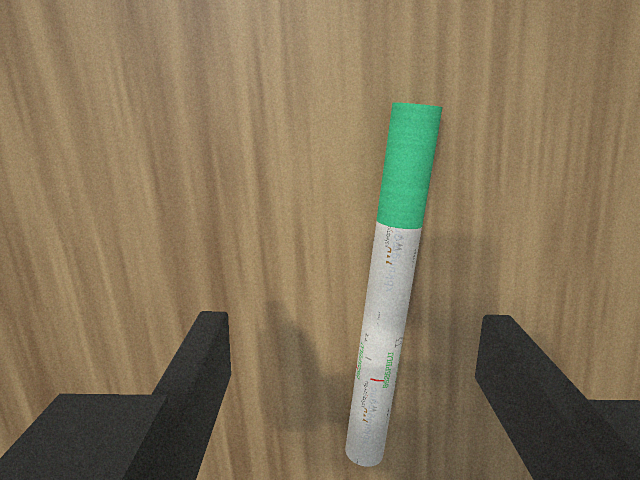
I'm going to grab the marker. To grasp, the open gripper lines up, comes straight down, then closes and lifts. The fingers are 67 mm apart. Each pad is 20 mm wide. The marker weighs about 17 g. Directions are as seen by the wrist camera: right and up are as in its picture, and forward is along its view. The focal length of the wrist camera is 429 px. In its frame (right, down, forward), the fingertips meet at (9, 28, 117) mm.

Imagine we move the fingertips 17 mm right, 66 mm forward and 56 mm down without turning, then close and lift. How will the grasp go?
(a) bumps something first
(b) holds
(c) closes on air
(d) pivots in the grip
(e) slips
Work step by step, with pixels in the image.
Open fingertips: (302, 436) and (460, 438)
Their height above the table: 5 mm
Way in: clear.
The fingers overlap it by 11 mm from their tips.
Width at the pads: 15 mm
Once gripped, the pads press on it head-on.
Weight: about 17 g
Center of mass: (387, 299), 65 mm horizontally from the middle of where it's gripped
The pads can hold that.
Answer: b
